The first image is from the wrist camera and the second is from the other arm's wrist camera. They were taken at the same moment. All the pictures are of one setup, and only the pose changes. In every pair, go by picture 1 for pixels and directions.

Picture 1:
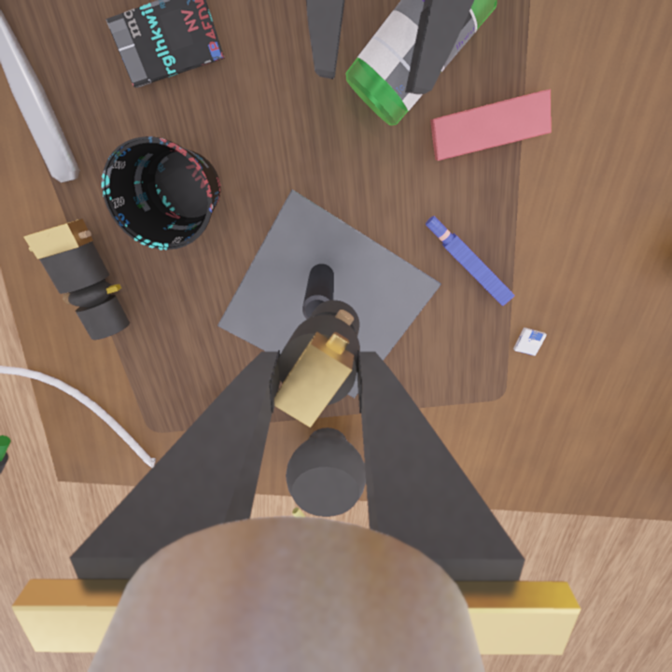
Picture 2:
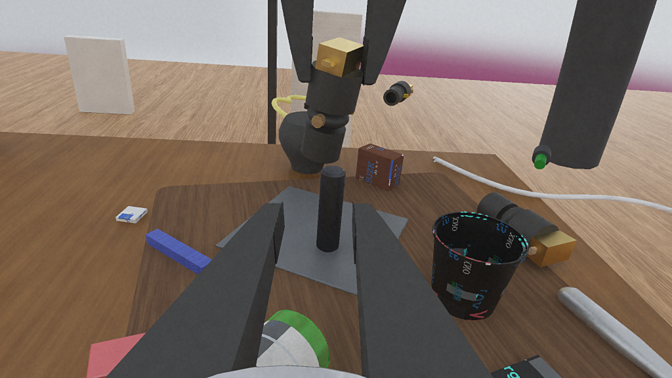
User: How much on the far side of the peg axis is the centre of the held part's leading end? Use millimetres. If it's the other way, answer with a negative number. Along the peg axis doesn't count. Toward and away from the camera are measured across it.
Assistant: 2

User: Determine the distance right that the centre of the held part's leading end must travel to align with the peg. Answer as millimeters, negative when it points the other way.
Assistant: -9

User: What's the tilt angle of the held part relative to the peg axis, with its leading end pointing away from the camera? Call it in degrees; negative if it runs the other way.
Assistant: 5.0

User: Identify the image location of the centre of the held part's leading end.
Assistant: (334, 323)

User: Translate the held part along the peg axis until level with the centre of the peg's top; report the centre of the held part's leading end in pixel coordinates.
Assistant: (334, 316)

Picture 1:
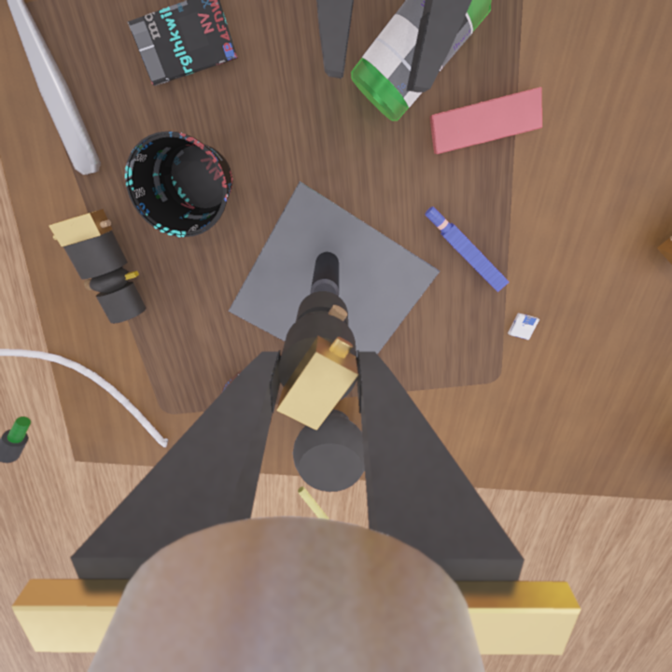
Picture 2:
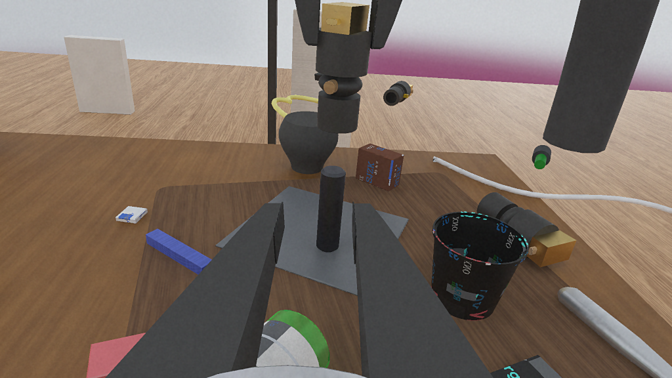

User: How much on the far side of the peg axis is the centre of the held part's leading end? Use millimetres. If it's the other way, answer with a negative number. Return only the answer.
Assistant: 0

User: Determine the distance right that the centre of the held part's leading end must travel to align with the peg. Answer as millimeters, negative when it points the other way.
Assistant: 0

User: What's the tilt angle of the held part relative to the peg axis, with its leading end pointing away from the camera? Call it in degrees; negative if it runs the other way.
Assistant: 0.0

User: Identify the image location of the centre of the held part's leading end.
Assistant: (322, 314)

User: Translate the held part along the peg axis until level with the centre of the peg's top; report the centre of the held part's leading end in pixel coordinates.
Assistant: (324, 293)

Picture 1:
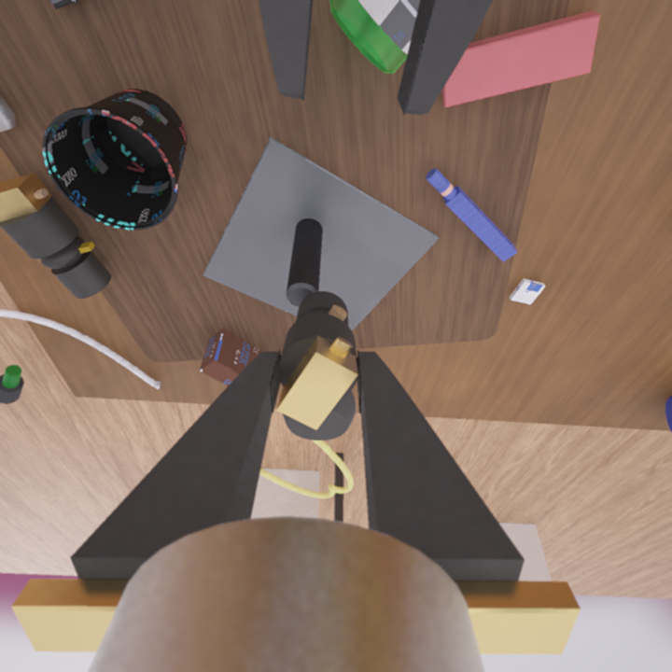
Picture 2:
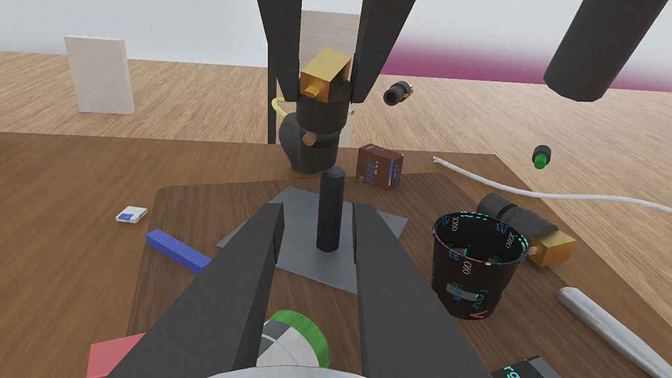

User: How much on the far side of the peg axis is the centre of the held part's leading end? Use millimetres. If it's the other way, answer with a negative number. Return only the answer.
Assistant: 5

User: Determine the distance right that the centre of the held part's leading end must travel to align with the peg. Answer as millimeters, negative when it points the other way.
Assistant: -11

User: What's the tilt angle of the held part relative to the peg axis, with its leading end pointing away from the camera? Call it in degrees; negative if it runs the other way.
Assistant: 20.9

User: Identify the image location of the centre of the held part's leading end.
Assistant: (322, 314)

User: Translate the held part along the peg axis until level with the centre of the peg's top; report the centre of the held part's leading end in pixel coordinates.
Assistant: (323, 307)

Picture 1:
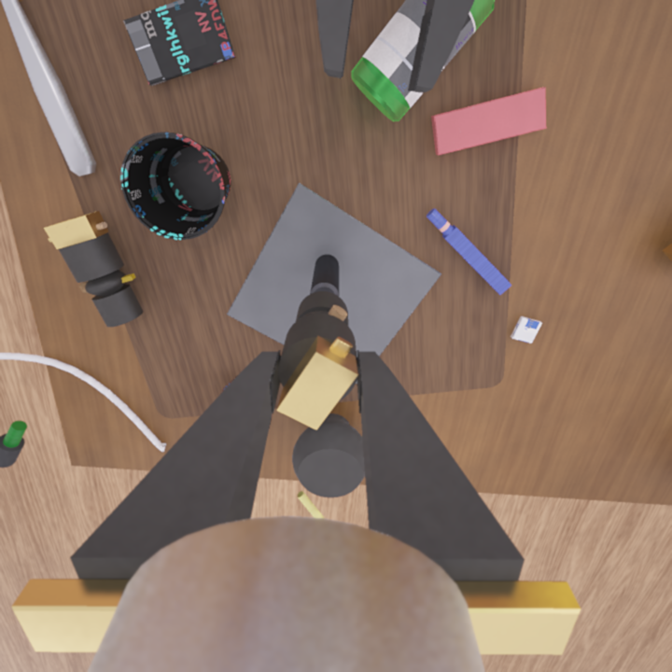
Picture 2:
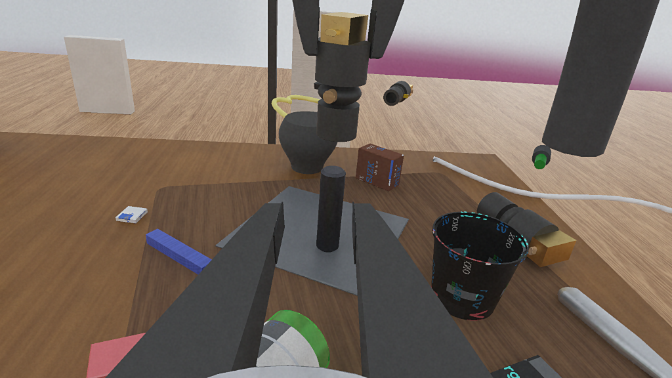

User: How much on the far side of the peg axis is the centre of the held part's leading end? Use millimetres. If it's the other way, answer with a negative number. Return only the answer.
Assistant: 0

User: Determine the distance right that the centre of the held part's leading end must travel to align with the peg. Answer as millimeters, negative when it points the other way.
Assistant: 0

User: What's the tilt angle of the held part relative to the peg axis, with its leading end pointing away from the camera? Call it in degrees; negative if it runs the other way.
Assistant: 0.0

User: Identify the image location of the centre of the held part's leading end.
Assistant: (322, 314)

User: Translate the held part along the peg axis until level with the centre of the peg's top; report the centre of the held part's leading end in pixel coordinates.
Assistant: (324, 297)

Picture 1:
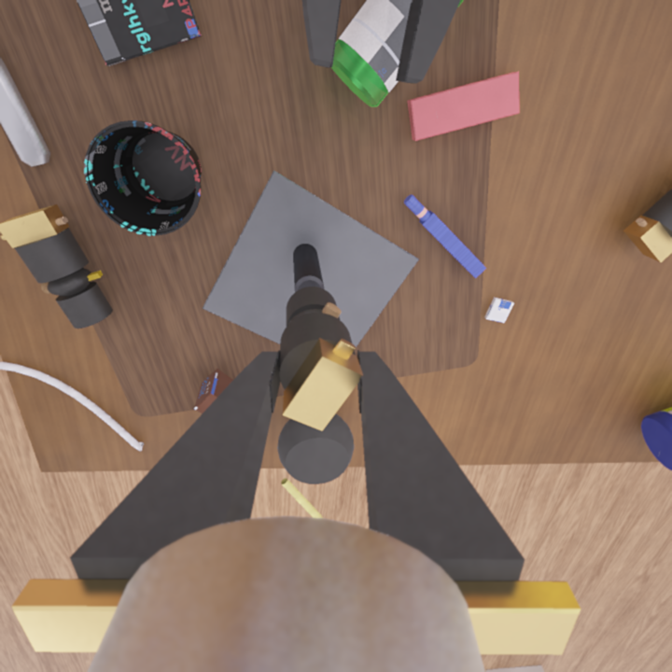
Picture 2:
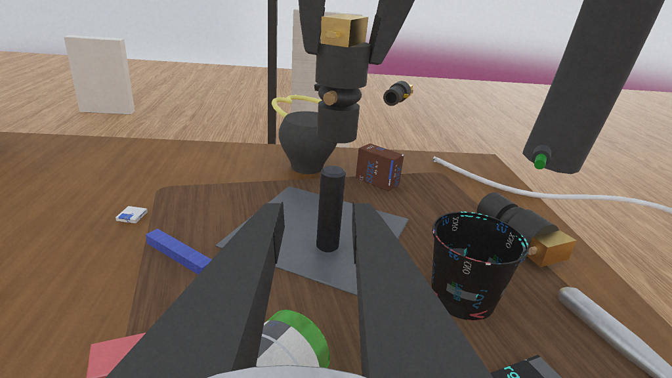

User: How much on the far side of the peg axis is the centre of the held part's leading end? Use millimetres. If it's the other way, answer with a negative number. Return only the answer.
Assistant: 0

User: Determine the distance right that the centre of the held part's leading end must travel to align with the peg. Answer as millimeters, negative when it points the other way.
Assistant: 0

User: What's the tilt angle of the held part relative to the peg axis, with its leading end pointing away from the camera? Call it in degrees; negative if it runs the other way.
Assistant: 0.0

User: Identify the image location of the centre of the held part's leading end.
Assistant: (311, 309)

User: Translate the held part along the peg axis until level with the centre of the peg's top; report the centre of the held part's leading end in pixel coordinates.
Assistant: (309, 291)
